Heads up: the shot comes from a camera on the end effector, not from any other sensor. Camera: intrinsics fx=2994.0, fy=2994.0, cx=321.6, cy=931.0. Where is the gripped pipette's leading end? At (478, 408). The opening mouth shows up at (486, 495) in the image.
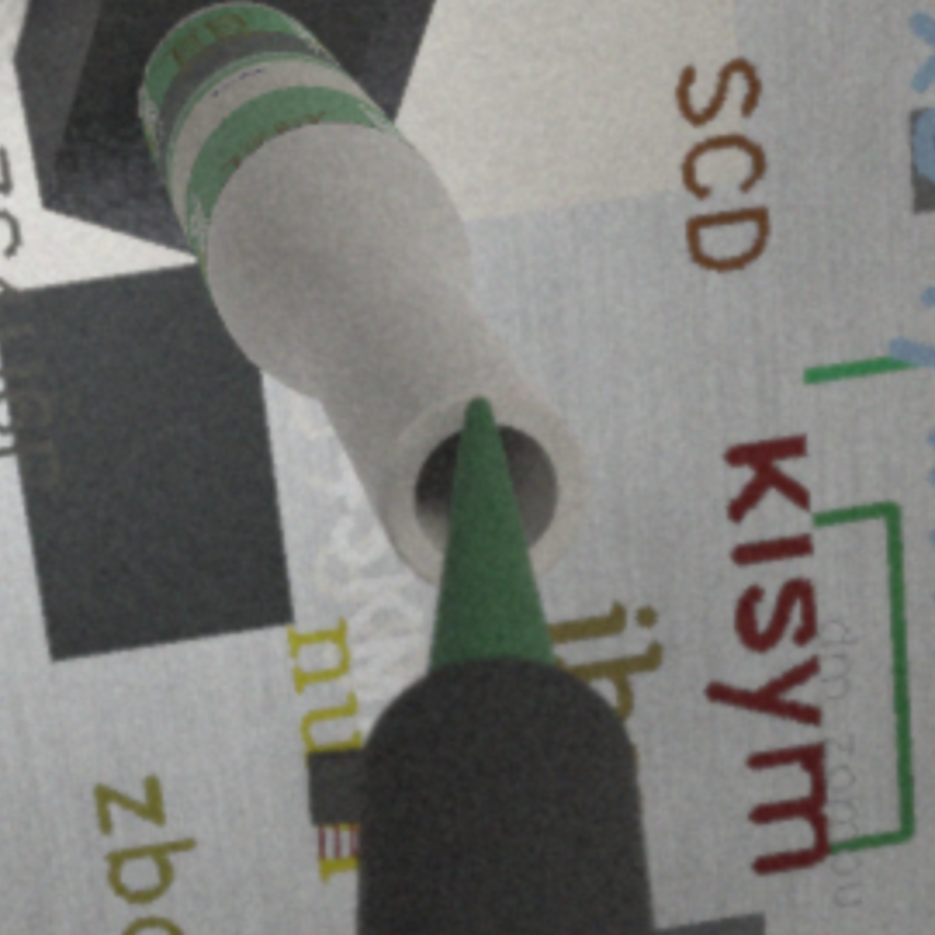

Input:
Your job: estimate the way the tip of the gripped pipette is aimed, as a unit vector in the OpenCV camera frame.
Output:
[0.02, -0.57, 0.82]

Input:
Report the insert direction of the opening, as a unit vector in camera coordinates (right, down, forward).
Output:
[-0.12, -0.40, 0.91]

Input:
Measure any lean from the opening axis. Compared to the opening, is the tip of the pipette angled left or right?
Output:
Right.

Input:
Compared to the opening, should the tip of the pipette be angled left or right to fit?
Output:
Left.

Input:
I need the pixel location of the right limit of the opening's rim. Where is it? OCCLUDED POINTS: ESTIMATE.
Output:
(558, 493)

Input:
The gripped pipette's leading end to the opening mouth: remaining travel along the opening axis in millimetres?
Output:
1.8 mm

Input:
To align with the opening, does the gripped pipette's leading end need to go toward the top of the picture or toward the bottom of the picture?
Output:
down

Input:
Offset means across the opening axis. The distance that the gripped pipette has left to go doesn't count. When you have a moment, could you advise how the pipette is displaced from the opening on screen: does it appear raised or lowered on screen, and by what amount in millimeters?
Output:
Raised, 5.9 mm

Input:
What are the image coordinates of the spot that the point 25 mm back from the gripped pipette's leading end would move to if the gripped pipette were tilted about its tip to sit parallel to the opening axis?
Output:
(558, 524)

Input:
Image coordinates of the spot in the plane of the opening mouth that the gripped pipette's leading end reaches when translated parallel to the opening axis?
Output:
(473, 401)

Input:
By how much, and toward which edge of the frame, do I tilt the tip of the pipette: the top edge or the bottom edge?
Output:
11° toward the bottom edge

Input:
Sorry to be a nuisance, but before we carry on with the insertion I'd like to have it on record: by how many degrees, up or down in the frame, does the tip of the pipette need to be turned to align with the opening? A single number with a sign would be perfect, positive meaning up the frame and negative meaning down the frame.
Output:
-11°

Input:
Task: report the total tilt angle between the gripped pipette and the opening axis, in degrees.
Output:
14
